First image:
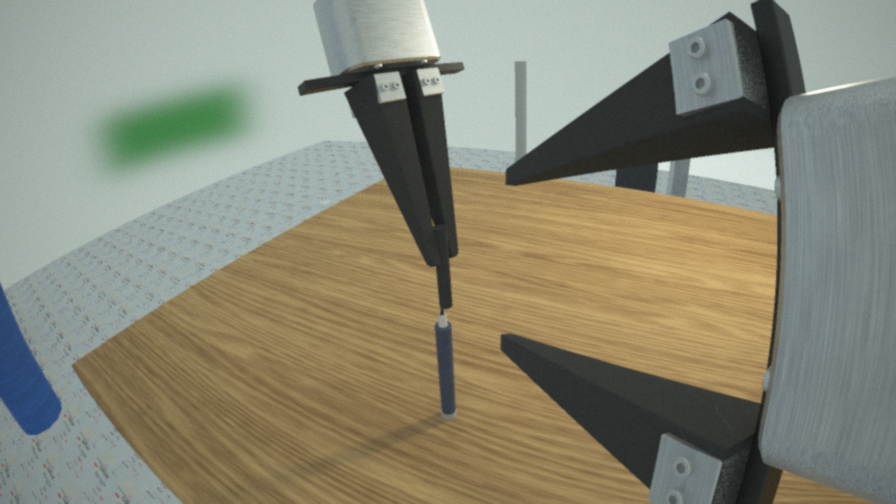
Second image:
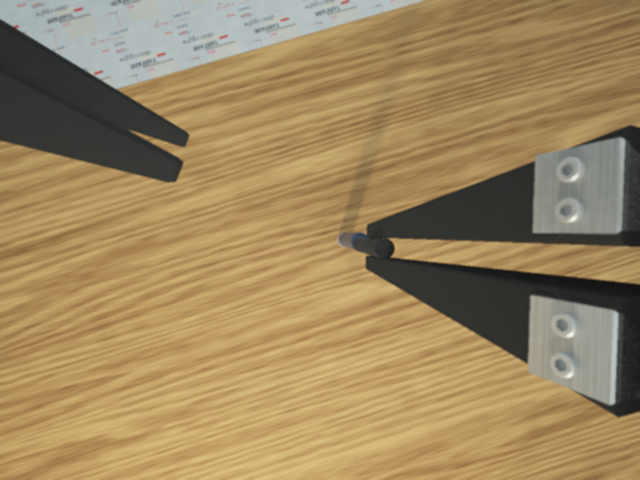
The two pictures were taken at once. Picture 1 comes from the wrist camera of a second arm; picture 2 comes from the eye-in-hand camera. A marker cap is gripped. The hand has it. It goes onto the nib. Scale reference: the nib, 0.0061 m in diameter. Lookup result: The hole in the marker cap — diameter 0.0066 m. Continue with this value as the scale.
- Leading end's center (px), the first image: [446, 305]
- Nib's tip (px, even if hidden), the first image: [441, 307]
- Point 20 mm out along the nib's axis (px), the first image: [440, 282]
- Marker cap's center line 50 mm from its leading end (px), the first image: [440, 238]
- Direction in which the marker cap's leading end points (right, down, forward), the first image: [0.07, 0.90, 0.43]
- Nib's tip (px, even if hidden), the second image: [364, 242]
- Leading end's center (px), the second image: [360, 244]
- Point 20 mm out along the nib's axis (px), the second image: [370, 242]
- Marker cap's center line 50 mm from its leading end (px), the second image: [380, 247]
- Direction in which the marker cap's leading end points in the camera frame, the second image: [-0.08, -0.02, 1.00]
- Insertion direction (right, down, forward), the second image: [-0.04, -0.01, 1.00]
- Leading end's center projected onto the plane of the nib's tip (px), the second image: [359, 244]
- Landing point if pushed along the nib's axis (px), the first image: [446, 307]
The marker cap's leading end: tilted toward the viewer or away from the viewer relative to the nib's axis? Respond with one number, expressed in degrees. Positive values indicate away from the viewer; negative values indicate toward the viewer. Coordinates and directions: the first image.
-2
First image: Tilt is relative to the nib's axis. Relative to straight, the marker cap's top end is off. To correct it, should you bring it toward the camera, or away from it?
toward
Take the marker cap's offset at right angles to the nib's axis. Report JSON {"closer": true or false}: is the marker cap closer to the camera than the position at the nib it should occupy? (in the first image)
{"closer": true}
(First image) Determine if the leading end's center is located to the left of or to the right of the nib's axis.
Right
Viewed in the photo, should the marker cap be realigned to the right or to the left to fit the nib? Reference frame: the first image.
Left
